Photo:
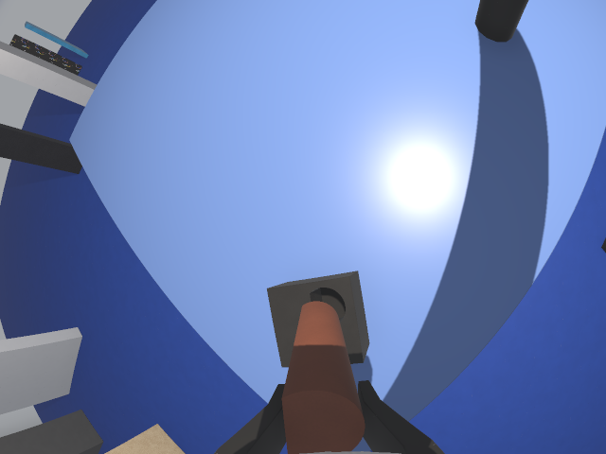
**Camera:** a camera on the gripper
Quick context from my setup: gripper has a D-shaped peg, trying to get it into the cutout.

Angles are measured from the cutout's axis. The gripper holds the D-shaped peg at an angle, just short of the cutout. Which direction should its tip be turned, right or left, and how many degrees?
Right, 15.8 degrees
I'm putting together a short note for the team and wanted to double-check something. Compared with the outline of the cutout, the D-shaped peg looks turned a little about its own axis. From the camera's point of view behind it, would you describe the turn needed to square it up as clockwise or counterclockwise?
Counterclockwise
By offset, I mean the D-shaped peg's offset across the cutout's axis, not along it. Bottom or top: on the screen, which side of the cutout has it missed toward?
bottom
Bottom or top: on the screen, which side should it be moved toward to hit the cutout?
top
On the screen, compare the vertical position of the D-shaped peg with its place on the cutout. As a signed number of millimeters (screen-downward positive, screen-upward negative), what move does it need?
-6 mm
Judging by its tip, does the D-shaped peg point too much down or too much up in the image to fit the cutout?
up
